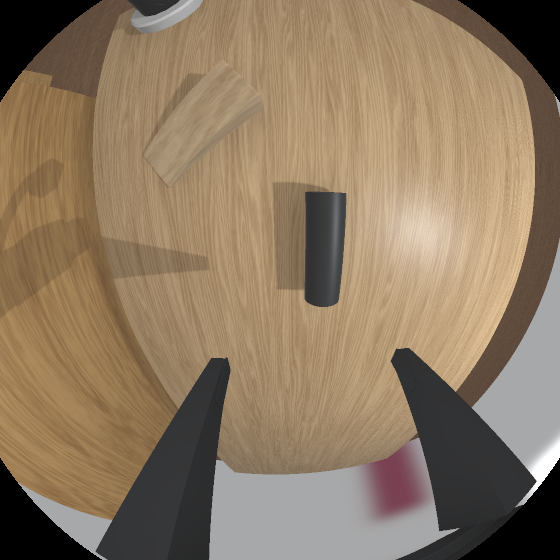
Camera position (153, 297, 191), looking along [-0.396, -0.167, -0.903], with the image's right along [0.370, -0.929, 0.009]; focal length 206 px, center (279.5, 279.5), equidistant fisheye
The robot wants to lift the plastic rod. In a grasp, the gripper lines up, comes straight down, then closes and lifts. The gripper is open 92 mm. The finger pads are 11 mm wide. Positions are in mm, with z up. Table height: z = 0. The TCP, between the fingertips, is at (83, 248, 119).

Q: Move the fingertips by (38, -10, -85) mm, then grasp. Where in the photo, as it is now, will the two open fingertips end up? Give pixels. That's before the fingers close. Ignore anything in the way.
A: (274, 253) and (380, 254)

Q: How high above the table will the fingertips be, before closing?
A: 33 mm

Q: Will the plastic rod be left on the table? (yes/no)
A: yes

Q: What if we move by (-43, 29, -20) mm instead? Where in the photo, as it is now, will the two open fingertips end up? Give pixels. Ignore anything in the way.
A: (184, 365) and (312, 368)

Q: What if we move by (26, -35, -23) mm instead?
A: (307, 321) and (431, 312)
